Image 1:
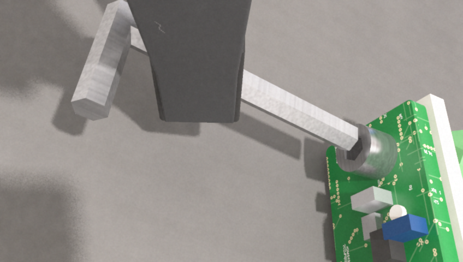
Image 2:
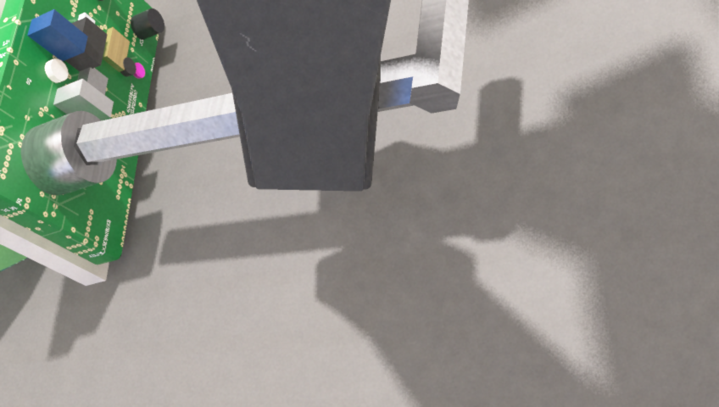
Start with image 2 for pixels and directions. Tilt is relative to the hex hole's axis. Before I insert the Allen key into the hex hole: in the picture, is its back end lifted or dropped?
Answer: Dropped
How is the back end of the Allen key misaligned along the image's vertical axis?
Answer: Tilted down
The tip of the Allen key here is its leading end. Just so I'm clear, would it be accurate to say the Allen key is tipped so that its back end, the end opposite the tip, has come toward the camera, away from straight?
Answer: Yes
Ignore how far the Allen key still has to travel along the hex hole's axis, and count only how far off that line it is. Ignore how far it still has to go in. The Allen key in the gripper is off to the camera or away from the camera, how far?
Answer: To the camera, 2.4 mm.
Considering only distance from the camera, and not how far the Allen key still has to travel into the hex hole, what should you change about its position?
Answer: Move it farther from the camera
